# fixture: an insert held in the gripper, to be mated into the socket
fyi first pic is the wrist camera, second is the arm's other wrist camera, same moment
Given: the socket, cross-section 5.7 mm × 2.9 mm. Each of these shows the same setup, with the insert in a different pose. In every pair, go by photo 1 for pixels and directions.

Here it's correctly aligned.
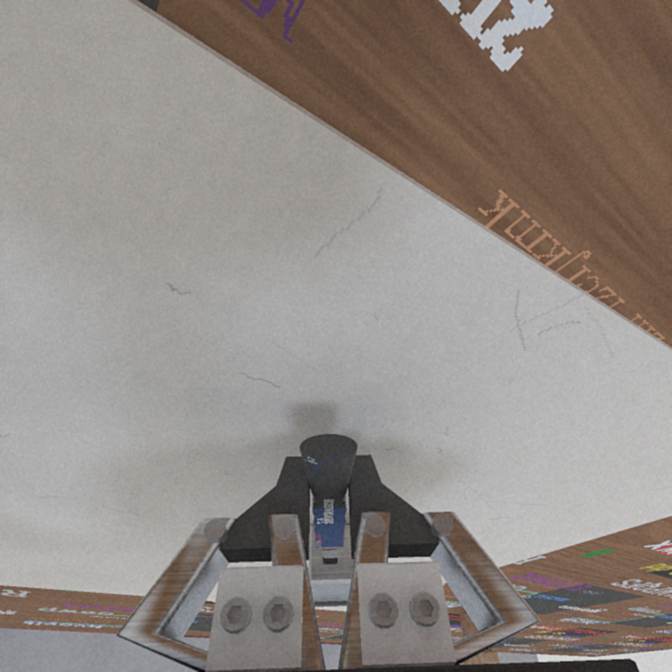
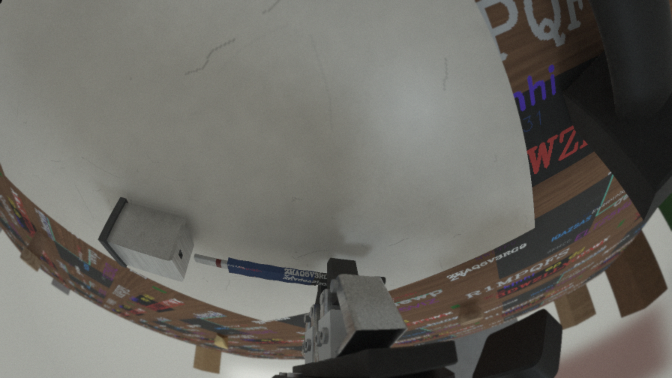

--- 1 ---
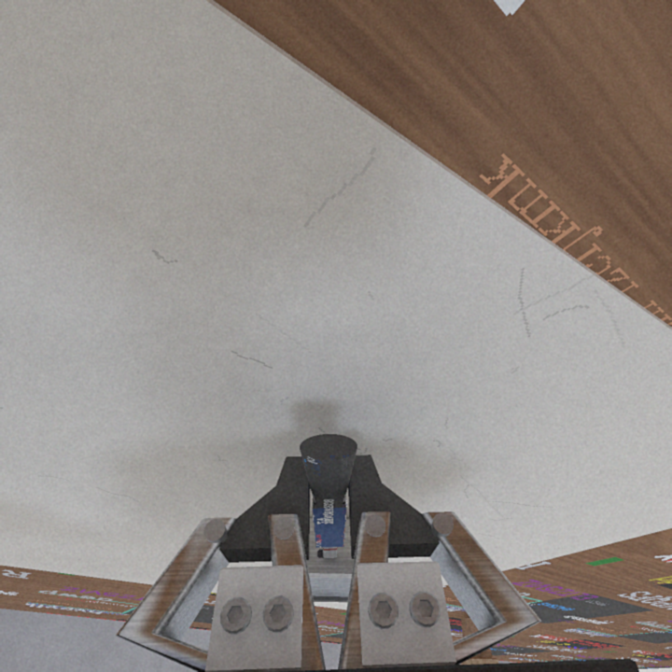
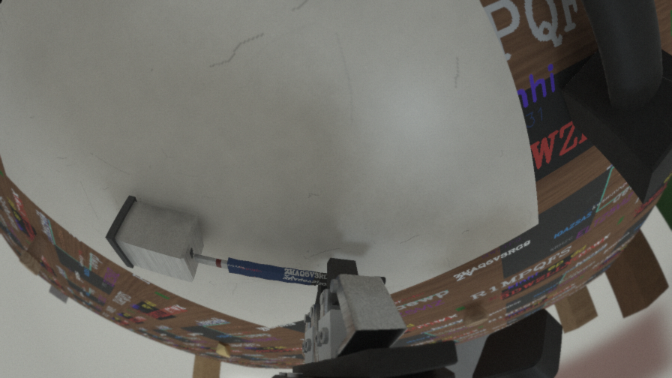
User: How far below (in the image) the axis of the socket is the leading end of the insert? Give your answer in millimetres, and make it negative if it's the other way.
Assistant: +1
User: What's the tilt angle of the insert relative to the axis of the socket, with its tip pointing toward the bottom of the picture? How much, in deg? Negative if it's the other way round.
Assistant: 0
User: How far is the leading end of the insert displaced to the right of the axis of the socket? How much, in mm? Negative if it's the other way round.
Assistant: +2
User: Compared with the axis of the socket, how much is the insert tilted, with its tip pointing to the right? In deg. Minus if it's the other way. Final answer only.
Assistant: 0
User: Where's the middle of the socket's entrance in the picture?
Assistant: (324, 553)
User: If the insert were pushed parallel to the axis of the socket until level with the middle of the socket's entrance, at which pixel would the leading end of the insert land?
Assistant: (330, 555)
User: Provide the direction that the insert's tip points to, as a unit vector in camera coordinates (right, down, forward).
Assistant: [-0.01, 0.67, 0.74]

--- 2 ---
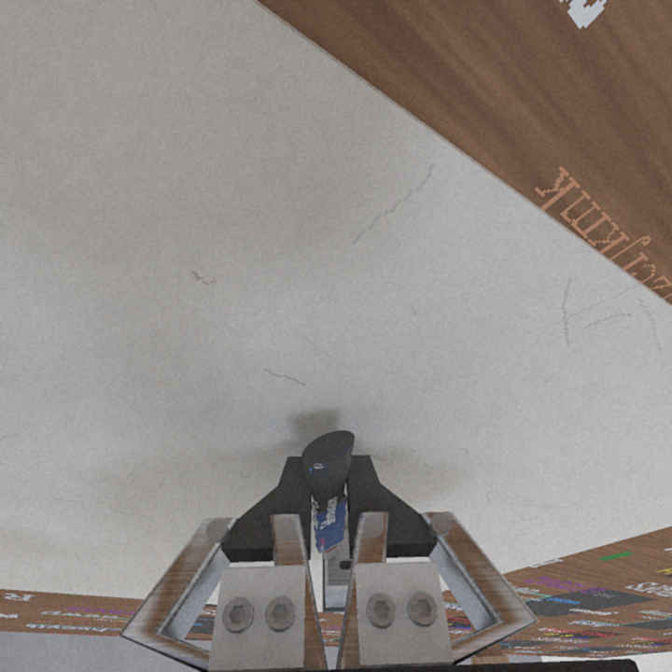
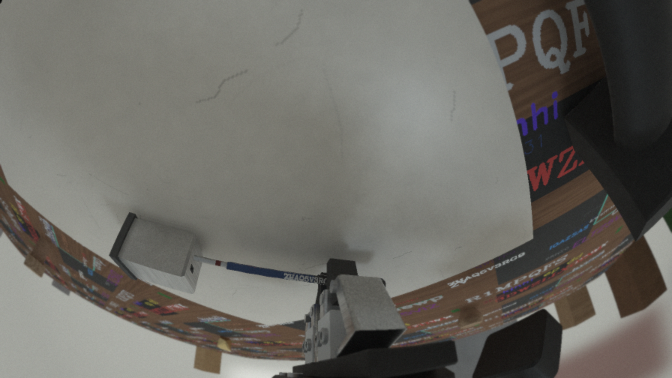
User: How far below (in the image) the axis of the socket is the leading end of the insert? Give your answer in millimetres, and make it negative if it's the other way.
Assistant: -3
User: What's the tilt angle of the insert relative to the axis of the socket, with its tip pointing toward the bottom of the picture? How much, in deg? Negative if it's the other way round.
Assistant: 0
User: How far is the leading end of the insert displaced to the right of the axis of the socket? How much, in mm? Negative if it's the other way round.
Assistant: -6
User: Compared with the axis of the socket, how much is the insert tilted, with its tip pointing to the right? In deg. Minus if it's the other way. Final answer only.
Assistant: 0
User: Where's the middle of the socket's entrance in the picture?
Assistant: (347, 564)
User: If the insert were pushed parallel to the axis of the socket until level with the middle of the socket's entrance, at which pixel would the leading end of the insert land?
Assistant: (330, 556)
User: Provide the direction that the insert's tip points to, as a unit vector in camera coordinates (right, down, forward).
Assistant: [-0.01, 0.67, 0.74]

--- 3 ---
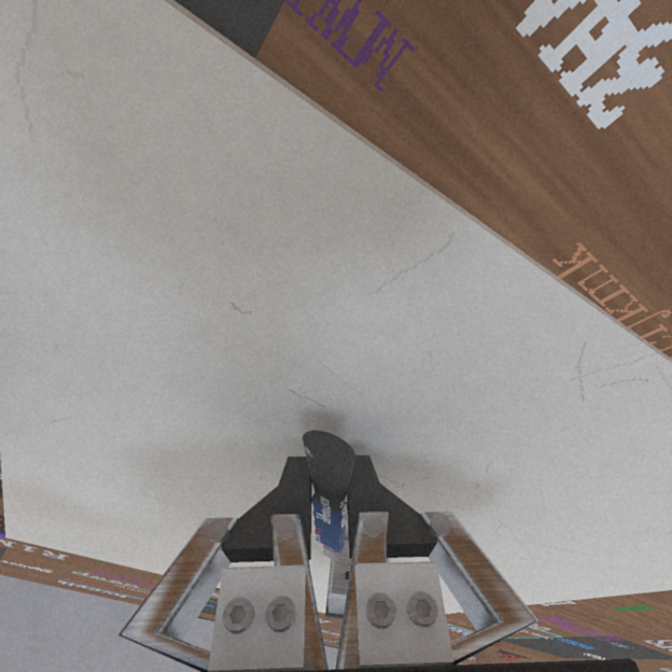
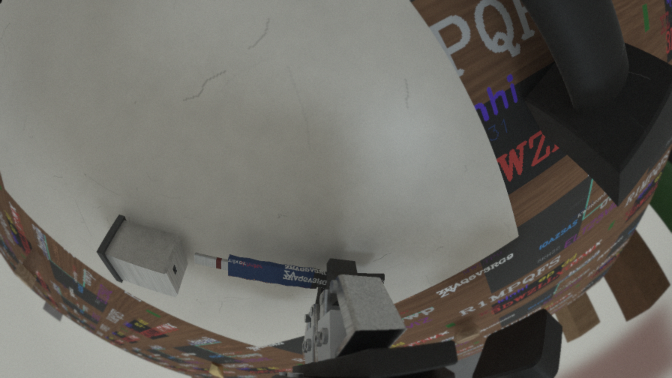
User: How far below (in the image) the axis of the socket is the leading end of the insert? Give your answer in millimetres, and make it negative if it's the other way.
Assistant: -5
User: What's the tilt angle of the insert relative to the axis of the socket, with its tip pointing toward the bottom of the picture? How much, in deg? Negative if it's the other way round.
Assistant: 0
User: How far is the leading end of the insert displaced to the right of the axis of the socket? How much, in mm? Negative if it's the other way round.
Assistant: -9
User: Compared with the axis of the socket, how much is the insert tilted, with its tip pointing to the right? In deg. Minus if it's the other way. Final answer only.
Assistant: 0
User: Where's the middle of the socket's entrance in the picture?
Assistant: (352, 575)
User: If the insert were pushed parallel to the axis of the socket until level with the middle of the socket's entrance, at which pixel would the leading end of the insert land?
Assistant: (330, 562)
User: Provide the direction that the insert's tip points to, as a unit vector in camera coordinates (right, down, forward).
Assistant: [-0.01, 0.67, 0.74]

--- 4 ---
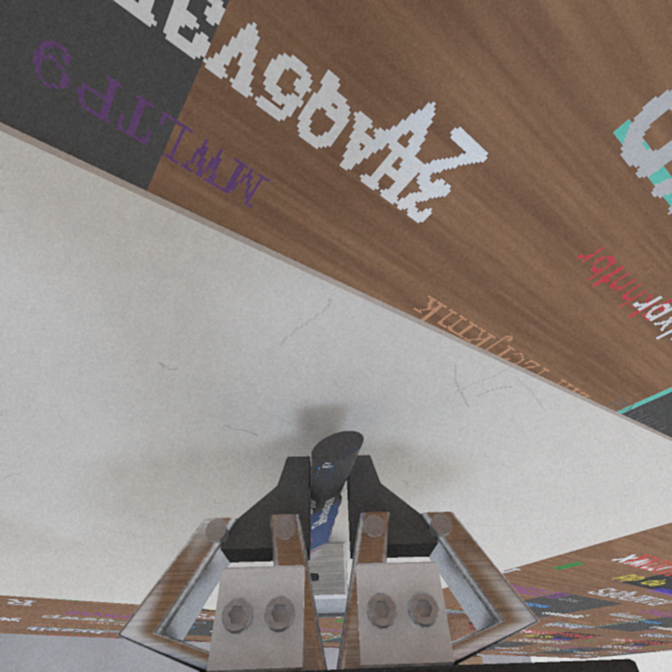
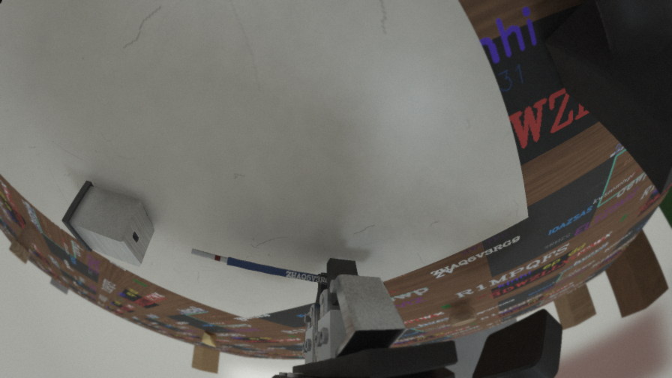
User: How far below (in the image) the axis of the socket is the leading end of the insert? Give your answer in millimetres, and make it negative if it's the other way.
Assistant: -1
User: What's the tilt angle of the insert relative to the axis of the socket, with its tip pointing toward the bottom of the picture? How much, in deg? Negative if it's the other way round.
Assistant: 0
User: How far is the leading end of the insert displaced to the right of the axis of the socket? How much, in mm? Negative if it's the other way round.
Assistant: +1
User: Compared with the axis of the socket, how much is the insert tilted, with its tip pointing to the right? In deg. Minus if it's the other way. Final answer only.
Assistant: -6
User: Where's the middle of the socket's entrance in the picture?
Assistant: (312, 577)
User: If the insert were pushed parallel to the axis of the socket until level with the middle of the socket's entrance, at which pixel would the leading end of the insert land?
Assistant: (314, 574)
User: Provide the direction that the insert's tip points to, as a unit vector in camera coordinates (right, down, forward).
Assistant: [-0.11, 0.67, 0.73]
